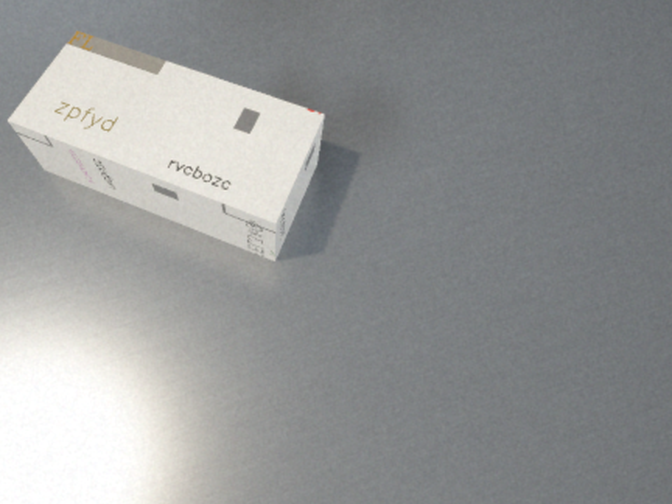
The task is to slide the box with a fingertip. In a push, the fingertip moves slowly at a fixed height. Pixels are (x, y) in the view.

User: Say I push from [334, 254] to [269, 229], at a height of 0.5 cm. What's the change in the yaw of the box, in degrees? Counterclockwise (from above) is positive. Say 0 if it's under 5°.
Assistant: 0
